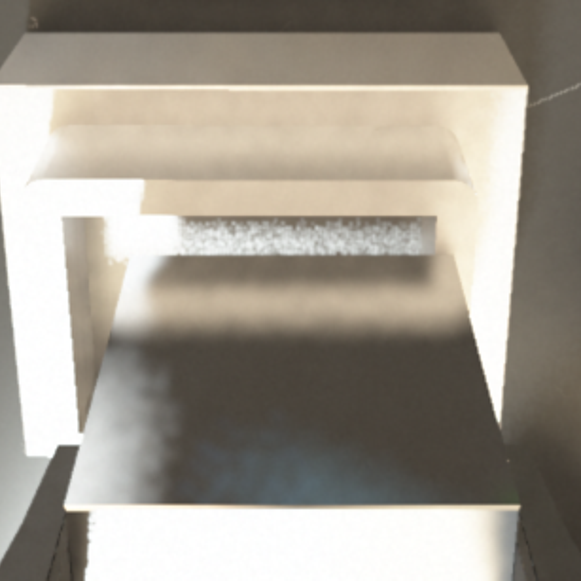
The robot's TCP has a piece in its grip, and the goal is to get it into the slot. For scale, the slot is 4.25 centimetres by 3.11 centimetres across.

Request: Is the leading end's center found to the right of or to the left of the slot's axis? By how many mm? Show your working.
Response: Leading end at (292, 344), slot at (250, 329)
Gap along the axis ≈ 0.1 mm
Pushed straight in, it lands at (292, 343)
Its miss has a component of 42.5 px to the right
Scale that way ≈ 8.47 px/mm
Offset = 42.5 / 8.47 = 5.0 mm
=> 5.0 mm right
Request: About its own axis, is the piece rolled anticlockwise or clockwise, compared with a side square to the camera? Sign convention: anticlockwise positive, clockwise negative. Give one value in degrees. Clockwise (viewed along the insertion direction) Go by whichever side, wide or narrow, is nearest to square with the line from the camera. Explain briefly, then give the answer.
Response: Across its leading end, its midline runs from (136, 344) to (448, 344)
Square to the camera, that would run from (136, 344) to (448, 344)
So it's rolled about 0°
=> 0
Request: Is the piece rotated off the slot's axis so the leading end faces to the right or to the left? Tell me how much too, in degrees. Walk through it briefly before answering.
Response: Leading end at (292, 344)
20 mm back along its center line: (292, 503)
If it were straight, that would be at (292, 503)
The difference has a component of 0.0 px to the right
At about 10.38 px/mm, that's 0.0 / 10.38 = 0.0 mm
Its back end leans asin(0.0 / 20) = 0° that way
=> 0°
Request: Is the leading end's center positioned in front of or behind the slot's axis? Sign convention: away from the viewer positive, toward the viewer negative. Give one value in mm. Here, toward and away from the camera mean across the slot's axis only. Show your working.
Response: Leading end at (292, 344), slot at (250, 329)
Gap along the axis ≈ 0.1 mm
Pushed straight in, it lands at (292, 343)
Its miss has a component of 13.0 px away from the viewer
Scale that way ≈ 7.01 px/mm
Offset = 13.0 / 7.01 = 1.9 mm
=> 1.9
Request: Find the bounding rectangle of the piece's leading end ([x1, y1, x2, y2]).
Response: [131, 253, 453, 430]
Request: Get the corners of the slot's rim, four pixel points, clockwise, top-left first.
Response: (60, 215), (437, 215), (425, 435), (78, 434)
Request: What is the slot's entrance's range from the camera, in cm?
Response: 11.6 cm
